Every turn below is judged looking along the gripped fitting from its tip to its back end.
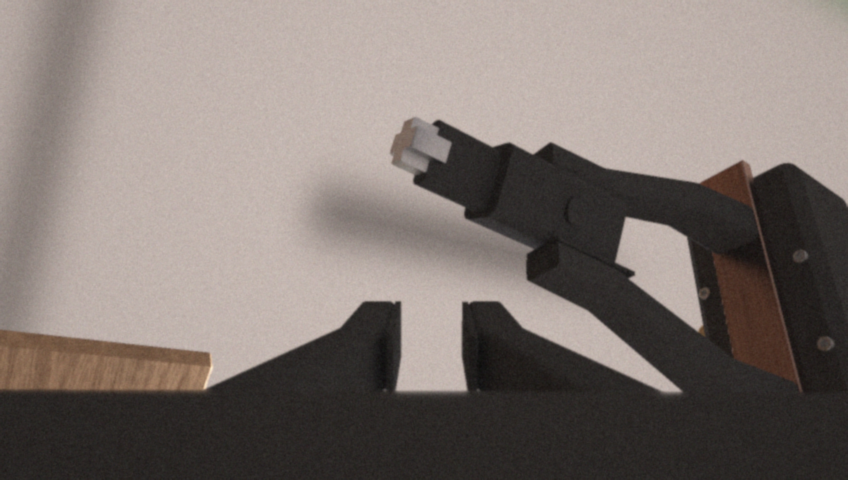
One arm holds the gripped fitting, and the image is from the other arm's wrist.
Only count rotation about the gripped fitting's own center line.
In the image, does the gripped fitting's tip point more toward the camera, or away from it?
toward

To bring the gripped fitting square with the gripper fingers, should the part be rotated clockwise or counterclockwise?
counterclockwise
